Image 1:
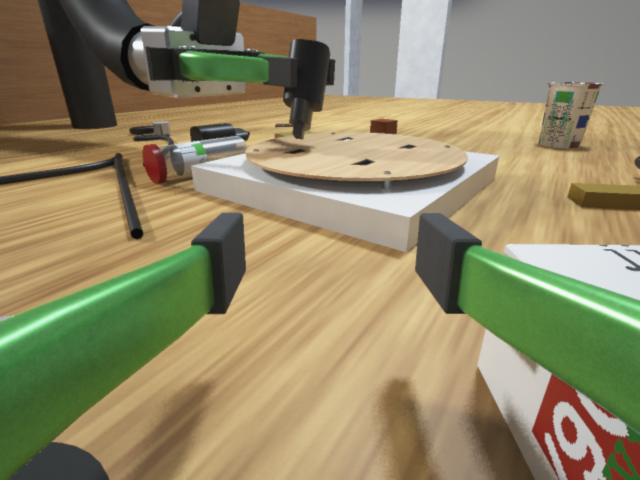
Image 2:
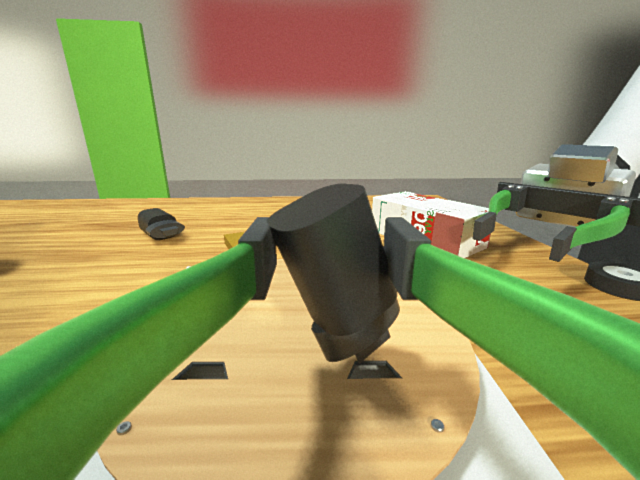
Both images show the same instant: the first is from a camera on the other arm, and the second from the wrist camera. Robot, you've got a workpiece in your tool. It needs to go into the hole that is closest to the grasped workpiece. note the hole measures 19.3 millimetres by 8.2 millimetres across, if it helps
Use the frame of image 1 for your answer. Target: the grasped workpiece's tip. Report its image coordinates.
[298, 137]

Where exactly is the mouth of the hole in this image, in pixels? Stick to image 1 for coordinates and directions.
[296, 151]

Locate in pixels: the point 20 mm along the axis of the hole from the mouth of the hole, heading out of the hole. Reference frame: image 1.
[295, 123]

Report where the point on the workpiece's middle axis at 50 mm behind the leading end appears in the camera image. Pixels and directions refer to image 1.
[308, 65]

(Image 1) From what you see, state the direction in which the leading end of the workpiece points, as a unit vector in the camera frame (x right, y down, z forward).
[-0.15, 0.98, 0.09]

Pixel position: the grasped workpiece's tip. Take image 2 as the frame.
[370, 346]

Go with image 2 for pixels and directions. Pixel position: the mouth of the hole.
[372, 369]

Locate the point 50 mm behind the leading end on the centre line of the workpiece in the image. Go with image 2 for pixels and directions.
[326, 235]

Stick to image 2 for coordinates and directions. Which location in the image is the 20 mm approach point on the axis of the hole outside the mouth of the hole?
[376, 326]

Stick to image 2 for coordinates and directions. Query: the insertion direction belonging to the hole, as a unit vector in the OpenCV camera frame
[-0.01, 0.94, 0.34]

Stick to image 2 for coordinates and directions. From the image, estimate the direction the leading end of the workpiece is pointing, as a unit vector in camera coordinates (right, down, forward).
[0.35, 0.85, 0.40]

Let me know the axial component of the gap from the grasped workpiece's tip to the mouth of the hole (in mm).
10.0 mm

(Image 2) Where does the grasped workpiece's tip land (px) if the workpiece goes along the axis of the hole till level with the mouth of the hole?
[368, 367]

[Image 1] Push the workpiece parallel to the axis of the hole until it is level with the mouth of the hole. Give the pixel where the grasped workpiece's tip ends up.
[298, 151]

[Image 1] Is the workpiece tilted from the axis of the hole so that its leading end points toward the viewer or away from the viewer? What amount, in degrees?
Toward, 19.1 degrees

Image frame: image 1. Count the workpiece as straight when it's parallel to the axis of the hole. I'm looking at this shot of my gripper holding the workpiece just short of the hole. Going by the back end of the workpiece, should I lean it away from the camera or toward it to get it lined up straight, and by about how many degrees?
Toward the camera, 19.1°

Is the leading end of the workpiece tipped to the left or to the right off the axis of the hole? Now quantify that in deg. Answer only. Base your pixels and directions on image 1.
Left, 9.7 degrees

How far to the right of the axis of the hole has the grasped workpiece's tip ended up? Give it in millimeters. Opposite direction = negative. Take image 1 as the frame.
1.8

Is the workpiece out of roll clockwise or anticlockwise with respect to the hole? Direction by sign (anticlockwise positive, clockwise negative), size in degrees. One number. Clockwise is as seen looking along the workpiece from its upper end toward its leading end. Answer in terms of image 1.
30.0

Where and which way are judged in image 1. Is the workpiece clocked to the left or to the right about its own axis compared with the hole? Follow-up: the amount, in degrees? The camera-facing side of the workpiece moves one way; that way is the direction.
Right, 30.0 degrees

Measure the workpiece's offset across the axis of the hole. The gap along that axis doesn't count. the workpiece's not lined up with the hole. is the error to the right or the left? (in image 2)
to the left

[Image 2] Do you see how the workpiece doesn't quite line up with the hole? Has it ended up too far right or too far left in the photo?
It's ended up too far left.
